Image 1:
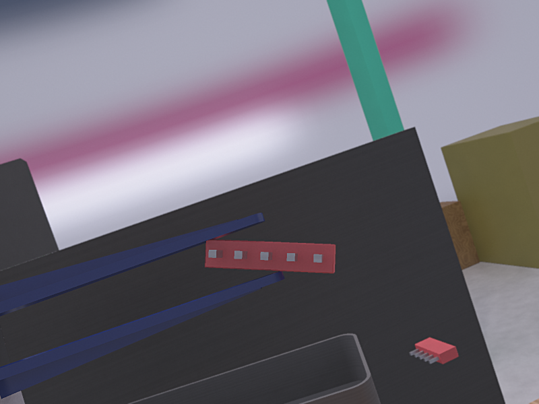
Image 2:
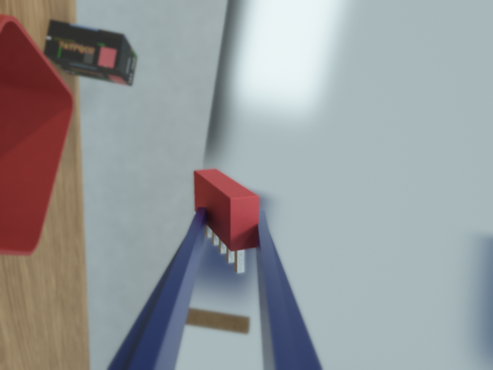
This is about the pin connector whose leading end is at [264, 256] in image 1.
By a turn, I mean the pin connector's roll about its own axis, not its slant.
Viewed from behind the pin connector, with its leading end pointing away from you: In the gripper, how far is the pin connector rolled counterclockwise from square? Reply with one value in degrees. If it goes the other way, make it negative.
21
